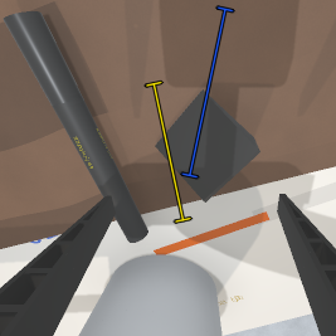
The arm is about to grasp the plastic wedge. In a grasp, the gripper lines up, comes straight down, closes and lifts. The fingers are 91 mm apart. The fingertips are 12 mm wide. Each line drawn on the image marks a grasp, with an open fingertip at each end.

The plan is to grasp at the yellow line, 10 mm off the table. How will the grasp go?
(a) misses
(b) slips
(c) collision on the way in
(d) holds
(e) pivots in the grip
b
